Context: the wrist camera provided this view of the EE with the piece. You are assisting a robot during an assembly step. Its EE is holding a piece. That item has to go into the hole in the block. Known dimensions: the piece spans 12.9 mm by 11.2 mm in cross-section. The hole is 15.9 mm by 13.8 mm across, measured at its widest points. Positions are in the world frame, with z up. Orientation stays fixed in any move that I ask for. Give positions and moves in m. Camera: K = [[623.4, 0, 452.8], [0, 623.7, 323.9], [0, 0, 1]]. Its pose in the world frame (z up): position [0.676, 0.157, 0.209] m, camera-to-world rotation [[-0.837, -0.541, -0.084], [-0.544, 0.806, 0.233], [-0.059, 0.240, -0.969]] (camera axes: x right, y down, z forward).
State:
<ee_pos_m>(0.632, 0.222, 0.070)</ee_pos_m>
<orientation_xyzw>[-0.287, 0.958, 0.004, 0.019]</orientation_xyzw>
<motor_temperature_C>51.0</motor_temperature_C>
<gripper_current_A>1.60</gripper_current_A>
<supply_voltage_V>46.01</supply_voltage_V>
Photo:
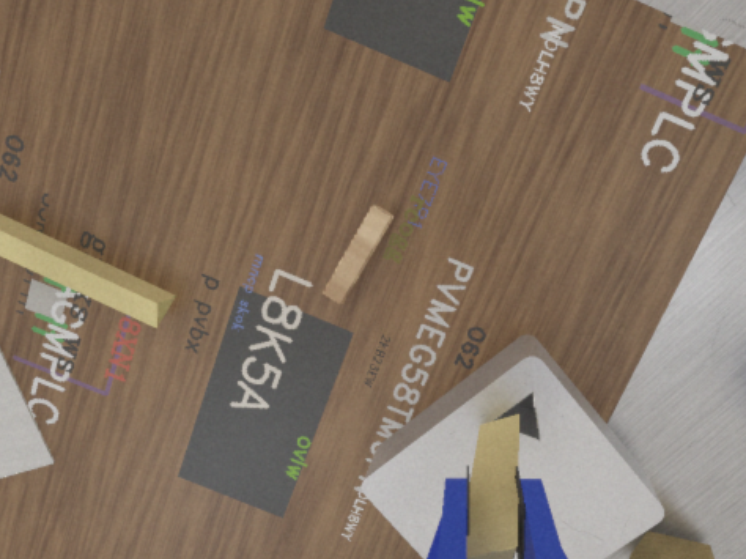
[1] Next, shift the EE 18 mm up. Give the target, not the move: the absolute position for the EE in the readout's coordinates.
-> (0.632, 0.222, 0.088)

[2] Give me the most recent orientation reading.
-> [-0.287, 0.958, 0.004, 0.019]
